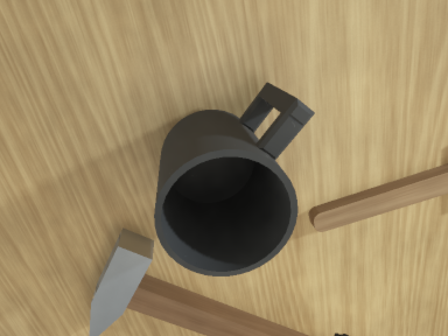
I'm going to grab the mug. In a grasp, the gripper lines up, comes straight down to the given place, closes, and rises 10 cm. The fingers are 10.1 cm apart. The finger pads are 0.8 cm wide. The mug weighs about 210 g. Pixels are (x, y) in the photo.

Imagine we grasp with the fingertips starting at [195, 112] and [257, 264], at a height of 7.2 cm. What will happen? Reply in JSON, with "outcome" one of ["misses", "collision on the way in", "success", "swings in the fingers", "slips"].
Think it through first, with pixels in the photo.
Way in: clear.
The fingers overlap it by 2.1 cm from their tips.
Width at the pads: 7.1 cm
Once gripped, the pads press on it about 10° from head-on.
Weight: about 210 g
Center of mass: [221, 173], 0.5 cm horizontally from the middle of where it's gripped
The pads can hold that.
Answer: {"outcome": "success"}
